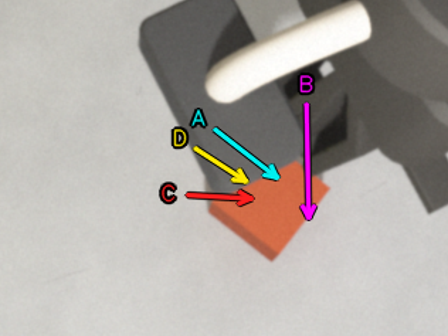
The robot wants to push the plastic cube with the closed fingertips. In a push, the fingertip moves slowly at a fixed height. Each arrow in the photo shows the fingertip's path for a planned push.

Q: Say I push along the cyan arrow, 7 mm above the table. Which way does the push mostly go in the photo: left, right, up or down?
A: right

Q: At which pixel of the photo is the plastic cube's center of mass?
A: (267, 200)

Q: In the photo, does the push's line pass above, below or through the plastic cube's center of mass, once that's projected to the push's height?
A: Above it

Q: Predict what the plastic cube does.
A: It slides, and turns clockwise by about 40° (seen from above).
